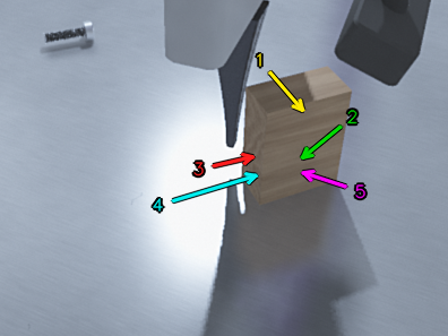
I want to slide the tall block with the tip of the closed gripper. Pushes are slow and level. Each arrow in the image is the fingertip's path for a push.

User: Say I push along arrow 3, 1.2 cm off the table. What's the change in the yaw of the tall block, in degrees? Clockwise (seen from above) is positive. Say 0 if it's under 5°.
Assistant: 12

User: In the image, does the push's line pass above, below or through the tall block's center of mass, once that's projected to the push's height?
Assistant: Above it

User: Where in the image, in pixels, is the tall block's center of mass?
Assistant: (293, 135)

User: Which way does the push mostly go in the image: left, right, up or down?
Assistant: right

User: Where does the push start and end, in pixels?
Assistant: From (213, 165) to (252, 156)
